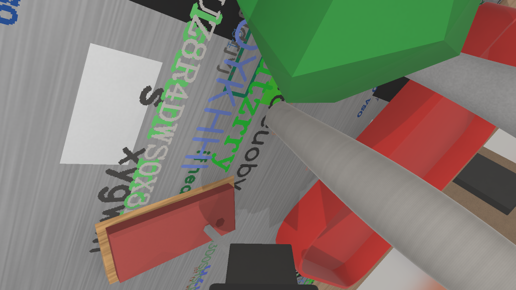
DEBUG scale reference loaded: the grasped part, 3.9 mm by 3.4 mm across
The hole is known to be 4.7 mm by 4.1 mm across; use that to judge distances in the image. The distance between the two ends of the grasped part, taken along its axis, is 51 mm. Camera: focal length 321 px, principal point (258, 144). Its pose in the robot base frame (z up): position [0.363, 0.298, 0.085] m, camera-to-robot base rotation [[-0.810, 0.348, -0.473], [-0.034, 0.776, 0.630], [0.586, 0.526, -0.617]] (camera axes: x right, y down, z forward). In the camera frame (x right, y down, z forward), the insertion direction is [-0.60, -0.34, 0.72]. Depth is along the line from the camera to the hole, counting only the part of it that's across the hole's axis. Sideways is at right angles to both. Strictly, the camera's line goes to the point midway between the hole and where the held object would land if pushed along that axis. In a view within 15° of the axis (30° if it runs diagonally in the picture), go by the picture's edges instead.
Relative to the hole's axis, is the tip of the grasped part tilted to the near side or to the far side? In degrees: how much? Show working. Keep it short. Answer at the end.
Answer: If it were straight, the grasped part would be seen about 46° from end-on
It's seen about 43° from end-on
Its tail end leans 46 - 43 = 3° to the near side, so its tip points to the far side
Answer: far side, 3 degrees
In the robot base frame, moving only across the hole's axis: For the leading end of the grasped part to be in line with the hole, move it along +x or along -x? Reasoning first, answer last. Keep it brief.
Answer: Move right ≈ 5.3 mm, along [-0.92, -0.38, -0.11]
Move to the far side ≈ 3.2 mm, along [-0.39, 0.90, 0.19]
x: 5.3 × -0.92 + 3.2 × -0.39 = -6.1 mm
Answer: -x
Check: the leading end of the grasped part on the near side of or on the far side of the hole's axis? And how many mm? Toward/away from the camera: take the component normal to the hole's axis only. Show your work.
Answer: Tip at (207, 228), hole at (220, 222)
Gap along the axis ≈ 0.2 mm
Pushed straight in, it lands at (207, 228)
Its miss has a component of 5.3 px to the near side
Scale that way ≈ 1.67 px/mm
Offset = 5.3 / 1.67 = 3.2 mm
Answer: near side, 3.2 mm
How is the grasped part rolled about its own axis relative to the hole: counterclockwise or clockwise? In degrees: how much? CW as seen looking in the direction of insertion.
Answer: Unclear from this view: probably between 15 degrees clockwise and 21 degrees counterclockwise. I'd look again from closer, or from another side.
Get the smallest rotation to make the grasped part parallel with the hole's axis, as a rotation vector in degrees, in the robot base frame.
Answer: [-3, 0, 0]
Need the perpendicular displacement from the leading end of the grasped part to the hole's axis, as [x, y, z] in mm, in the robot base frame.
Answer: [-6.2, 0.9, 0.0]
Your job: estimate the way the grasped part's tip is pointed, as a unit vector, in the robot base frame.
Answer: [0.03, 0.27, -0.96]
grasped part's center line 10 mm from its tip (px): (219, 240)
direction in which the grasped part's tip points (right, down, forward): [-0.60, -0.29, 0.75]
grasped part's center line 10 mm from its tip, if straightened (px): (219, 241)
